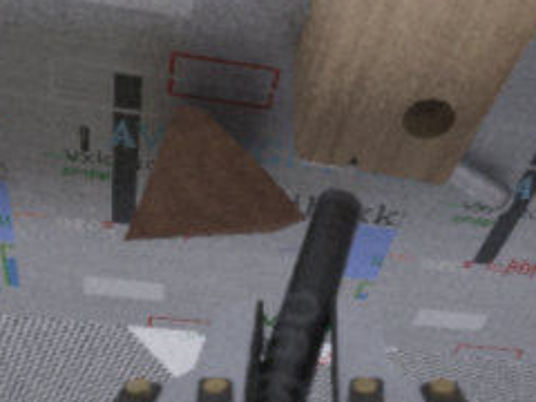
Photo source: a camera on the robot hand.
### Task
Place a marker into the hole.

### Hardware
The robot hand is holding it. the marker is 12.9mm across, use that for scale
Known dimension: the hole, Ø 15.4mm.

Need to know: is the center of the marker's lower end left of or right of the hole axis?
Left
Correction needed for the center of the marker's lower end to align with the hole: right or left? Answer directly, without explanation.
Right
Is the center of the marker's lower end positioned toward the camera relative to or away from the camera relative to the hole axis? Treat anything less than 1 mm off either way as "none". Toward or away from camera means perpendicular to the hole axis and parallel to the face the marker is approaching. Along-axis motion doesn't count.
Away
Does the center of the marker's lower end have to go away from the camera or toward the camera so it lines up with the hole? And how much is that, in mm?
7.2 mm toward
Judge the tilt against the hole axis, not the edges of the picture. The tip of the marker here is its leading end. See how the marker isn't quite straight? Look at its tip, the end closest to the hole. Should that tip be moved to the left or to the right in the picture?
Left
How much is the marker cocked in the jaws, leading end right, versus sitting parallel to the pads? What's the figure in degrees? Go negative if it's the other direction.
14
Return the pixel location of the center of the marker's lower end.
x=354, y=158
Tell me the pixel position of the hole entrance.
x=428, y=119
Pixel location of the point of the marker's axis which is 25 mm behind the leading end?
x=334, y=221
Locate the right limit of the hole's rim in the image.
x=455, y=115
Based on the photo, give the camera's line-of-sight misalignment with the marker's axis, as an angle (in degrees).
46
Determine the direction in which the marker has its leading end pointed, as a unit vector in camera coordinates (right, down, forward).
[0.24, -0.73, 0.64]
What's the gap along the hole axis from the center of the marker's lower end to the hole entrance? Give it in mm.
4.0 mm
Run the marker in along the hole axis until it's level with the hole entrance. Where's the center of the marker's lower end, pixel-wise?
x=353, y=148
